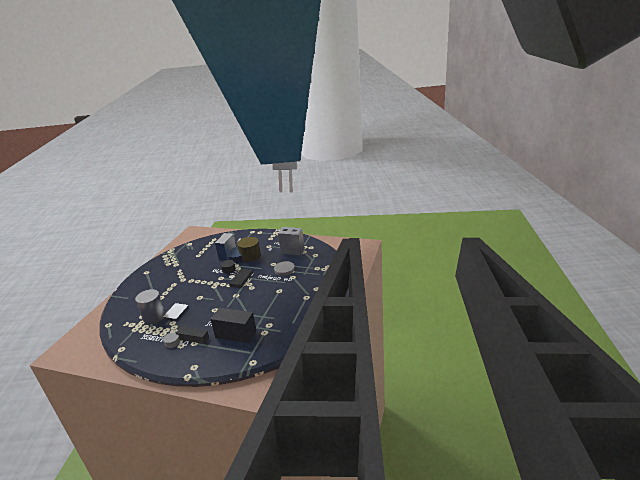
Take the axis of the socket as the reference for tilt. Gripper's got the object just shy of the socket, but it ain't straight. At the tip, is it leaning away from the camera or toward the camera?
Toward

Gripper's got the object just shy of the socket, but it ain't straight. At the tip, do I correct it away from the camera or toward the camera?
Away

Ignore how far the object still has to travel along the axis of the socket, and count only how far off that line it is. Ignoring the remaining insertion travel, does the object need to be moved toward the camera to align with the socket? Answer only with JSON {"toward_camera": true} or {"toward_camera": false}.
{"toward_camera": true}

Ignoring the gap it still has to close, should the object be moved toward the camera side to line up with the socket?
Yes

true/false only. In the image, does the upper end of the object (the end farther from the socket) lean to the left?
false

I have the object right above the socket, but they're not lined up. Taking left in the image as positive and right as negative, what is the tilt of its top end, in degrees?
-5°
